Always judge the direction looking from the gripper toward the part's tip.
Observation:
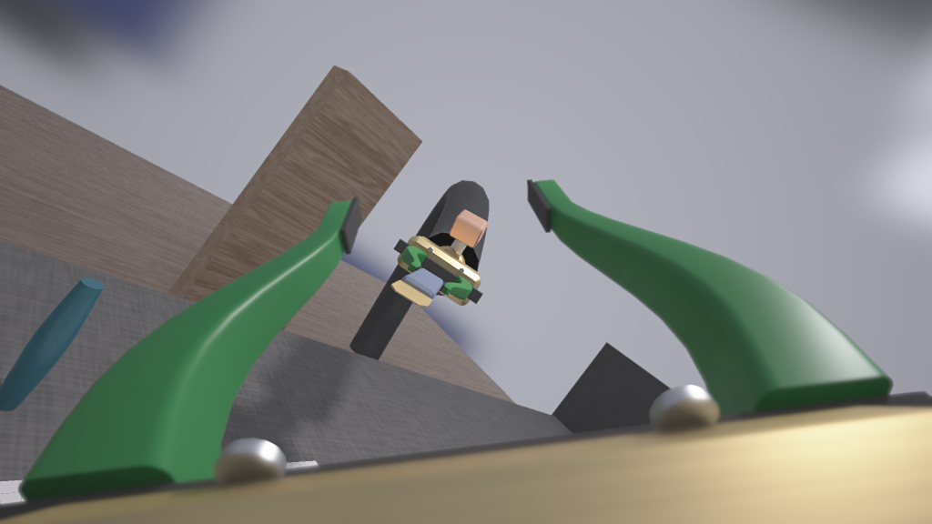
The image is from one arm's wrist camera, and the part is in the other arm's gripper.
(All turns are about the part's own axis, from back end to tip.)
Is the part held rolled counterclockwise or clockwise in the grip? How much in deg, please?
clockwise, 2°
